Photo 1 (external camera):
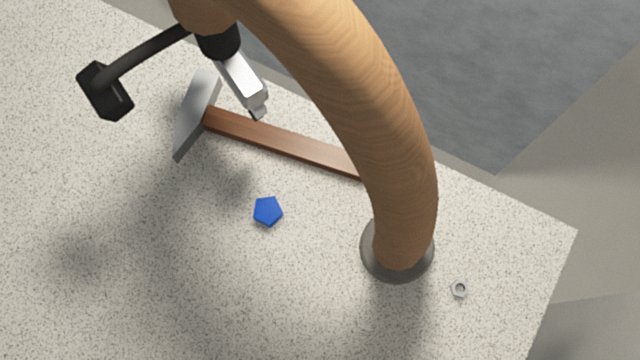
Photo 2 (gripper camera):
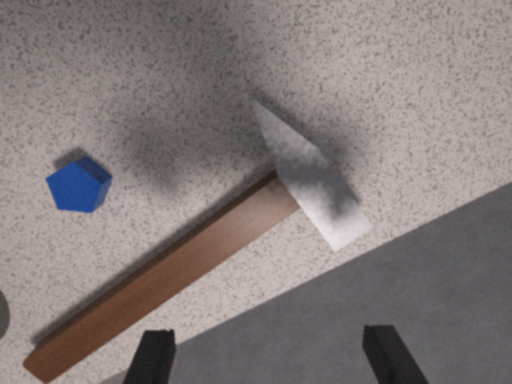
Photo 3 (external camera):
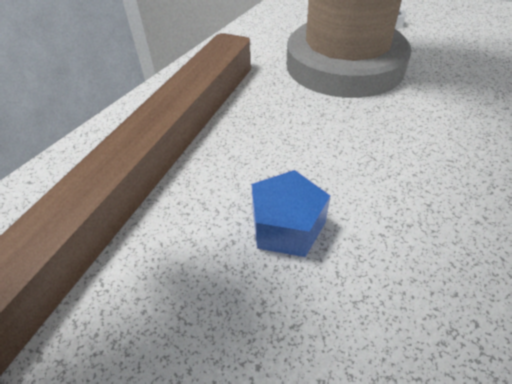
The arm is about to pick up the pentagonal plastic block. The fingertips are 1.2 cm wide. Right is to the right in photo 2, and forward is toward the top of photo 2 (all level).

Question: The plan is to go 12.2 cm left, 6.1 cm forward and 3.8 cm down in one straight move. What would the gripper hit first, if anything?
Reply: Nothing
